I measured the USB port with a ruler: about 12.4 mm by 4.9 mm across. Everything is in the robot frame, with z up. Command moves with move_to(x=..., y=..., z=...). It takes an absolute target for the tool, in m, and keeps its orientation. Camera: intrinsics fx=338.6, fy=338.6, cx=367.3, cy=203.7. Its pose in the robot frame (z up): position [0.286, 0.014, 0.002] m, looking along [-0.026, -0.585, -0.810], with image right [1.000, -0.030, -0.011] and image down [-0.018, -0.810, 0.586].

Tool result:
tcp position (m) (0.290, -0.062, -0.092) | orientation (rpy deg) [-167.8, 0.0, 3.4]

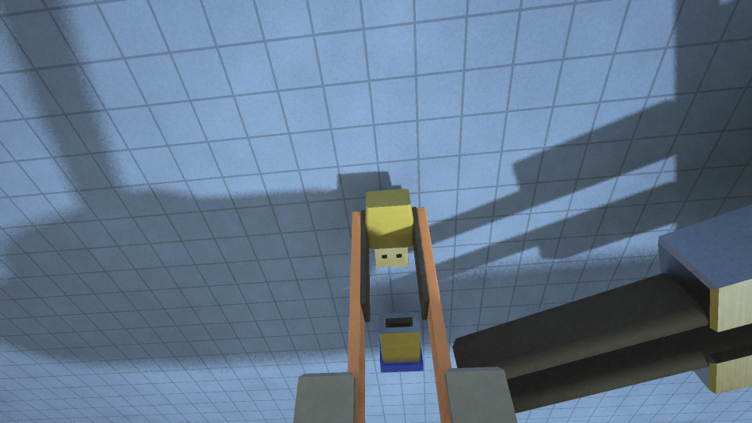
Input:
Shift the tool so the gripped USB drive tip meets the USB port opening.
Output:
move_to(x=0.294, y=-0.102, z=-0.094)
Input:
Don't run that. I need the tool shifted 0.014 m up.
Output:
move_to(x=0.290, y=-0.062, z=-0.078)
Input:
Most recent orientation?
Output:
[-167.8, 0.0, 3.4]
